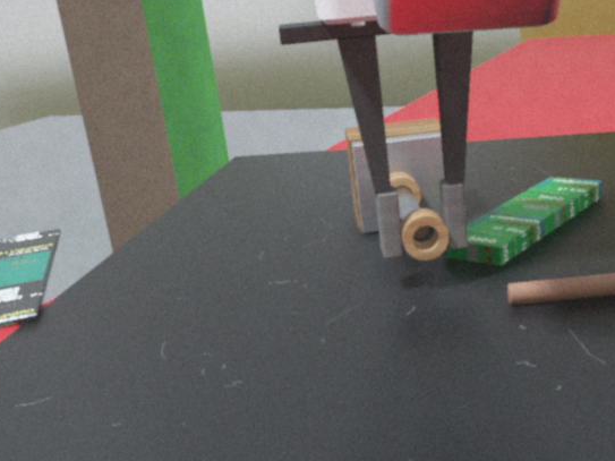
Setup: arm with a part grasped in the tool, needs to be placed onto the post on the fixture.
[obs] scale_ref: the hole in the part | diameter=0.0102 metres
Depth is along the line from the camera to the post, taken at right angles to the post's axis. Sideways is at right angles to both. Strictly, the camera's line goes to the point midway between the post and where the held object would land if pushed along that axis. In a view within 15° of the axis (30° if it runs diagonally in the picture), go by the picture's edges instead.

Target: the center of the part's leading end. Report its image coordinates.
[421, 229]

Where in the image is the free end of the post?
[417, 227]

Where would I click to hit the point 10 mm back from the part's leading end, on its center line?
[425, 237]

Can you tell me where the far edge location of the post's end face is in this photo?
[422, 236]

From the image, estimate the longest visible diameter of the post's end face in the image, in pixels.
23 px

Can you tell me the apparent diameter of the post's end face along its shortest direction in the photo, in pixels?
21 px

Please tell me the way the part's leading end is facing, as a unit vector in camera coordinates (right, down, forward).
[-0.15, -0.31, 0.94]

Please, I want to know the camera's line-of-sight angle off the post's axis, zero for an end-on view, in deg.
19°

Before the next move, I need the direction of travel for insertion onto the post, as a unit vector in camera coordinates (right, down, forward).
[-0.17, -0.31, 0.93]

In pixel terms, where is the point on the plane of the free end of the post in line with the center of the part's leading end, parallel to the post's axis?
[418, 223]

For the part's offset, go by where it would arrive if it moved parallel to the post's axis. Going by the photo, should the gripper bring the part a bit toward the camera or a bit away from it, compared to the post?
A bit away from the camera, 1.4 mm.

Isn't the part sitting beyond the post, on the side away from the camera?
No
